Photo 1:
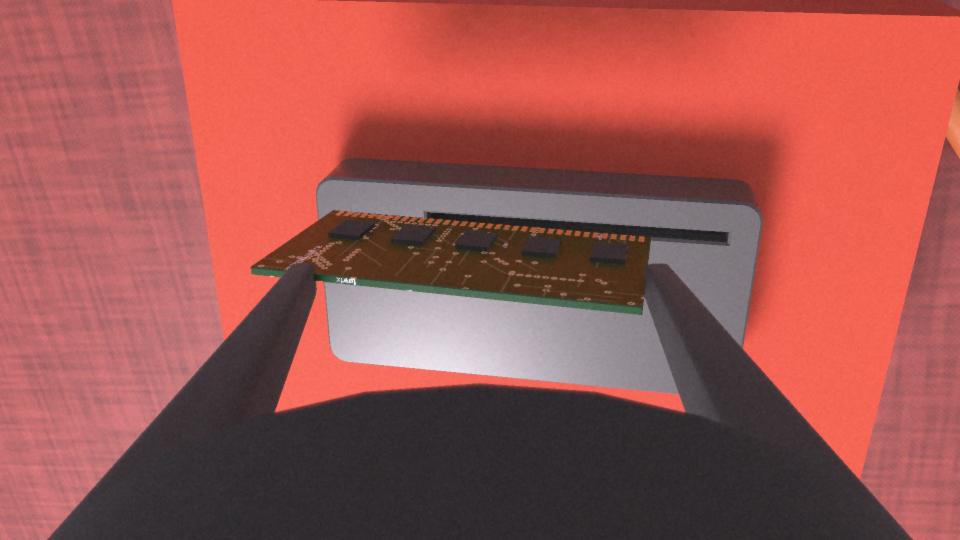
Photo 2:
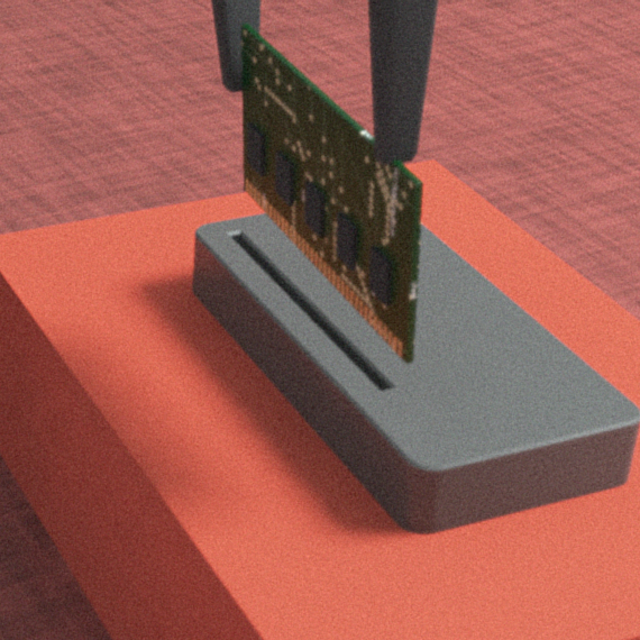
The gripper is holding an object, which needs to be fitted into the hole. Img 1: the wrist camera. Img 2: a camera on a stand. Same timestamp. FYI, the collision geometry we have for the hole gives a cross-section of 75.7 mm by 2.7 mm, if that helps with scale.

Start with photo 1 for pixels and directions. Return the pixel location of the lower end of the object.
(485, 226)
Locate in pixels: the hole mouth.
(573, 227)
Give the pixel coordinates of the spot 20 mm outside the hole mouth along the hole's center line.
(566, 261)
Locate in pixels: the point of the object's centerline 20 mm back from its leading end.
(465, 253)
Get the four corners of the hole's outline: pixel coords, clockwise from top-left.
(428, 213), (726, 233), (725, 243), (428, 222)
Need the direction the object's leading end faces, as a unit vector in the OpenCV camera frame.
[0.22, -0.33, 0.92]
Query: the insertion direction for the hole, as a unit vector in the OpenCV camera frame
[0.18, -0.43, 0.89]
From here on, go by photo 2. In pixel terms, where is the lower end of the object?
(322, 270)
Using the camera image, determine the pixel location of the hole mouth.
(305, 304)
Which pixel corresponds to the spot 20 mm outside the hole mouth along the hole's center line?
(312, 227)
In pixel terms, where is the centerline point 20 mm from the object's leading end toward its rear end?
(323, 190)
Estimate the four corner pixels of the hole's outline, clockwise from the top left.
(230, 234), (240, 232), (391, 385), (380, 387)
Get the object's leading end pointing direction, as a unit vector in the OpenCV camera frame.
[0.06, 0.78, 0.62]
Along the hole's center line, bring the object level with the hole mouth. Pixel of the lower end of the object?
(314, 350)
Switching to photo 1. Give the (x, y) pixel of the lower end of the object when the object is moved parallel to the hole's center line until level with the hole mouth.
(499, 195)
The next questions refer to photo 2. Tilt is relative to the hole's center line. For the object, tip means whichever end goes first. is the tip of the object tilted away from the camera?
yes
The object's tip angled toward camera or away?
away
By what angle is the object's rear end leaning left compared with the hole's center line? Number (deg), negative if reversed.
+4
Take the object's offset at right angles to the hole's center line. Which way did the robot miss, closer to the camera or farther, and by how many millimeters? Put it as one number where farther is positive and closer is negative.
-20.0 mm
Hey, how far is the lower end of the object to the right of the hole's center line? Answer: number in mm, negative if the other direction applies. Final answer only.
+3.1
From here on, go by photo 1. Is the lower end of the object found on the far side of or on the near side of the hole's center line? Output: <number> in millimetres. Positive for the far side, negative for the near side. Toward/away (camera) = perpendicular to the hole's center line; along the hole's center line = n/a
-2.4
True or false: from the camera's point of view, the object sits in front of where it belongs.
True
